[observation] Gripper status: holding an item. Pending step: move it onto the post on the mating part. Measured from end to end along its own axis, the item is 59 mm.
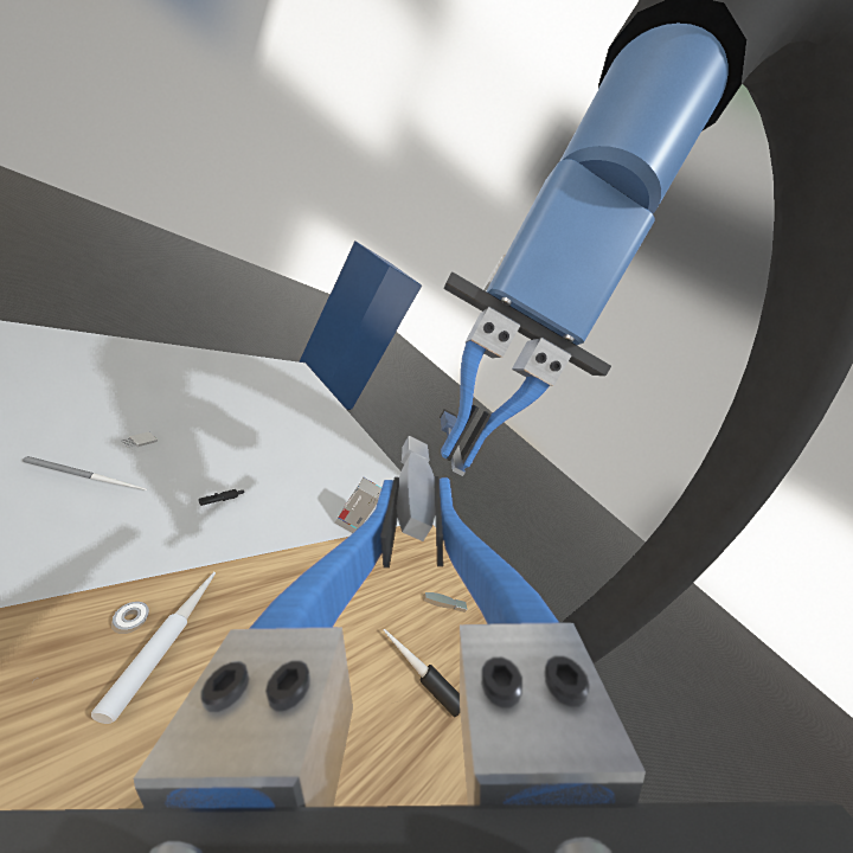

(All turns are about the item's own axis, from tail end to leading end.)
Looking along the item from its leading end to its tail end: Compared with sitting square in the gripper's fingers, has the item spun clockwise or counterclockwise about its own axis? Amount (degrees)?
30° counterclockwise

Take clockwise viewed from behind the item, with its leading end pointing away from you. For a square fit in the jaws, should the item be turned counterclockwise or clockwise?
Counterclockwise

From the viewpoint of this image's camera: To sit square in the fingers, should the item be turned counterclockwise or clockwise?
Counterclockwise
